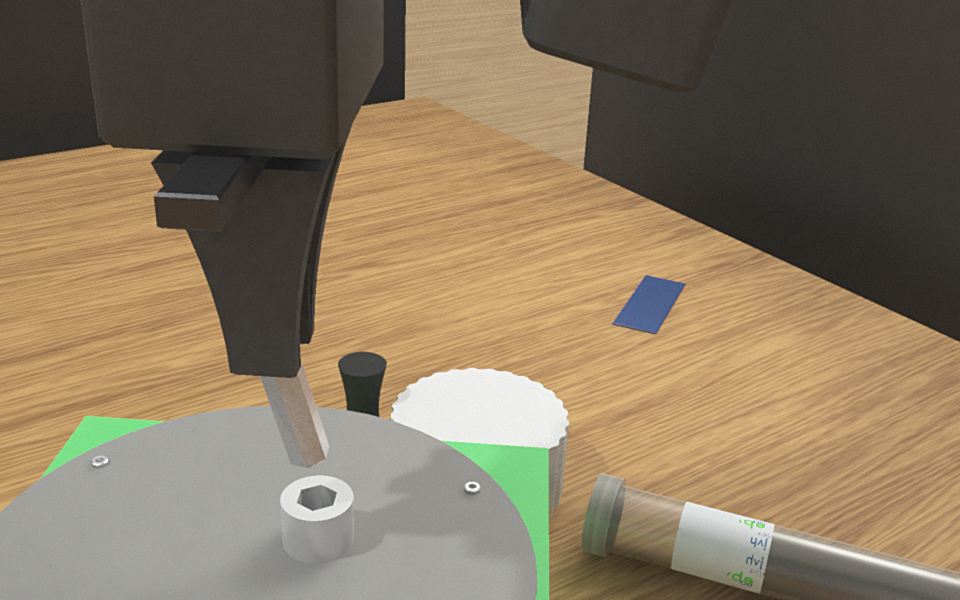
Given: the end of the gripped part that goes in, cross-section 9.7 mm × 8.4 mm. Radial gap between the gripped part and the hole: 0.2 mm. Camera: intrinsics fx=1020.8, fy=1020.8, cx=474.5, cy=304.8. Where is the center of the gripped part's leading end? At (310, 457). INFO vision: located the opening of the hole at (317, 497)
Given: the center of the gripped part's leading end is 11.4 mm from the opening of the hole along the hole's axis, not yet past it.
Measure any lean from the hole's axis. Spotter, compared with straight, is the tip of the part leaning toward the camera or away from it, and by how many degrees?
Toward the camera, 3°
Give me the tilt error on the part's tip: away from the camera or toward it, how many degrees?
Toward the camera, 3°
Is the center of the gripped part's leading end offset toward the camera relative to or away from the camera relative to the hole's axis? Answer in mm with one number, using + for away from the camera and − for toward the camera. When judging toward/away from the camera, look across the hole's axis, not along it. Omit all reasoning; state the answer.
+0.2
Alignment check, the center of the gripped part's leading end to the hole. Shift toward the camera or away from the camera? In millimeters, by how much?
0.2 mm toward
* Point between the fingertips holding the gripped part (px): (274, 354)
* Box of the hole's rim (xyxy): [297, 485, 336, 510]
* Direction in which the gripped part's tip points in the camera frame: [0.20, 0.88, 0.43]
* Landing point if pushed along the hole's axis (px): (312, 497)
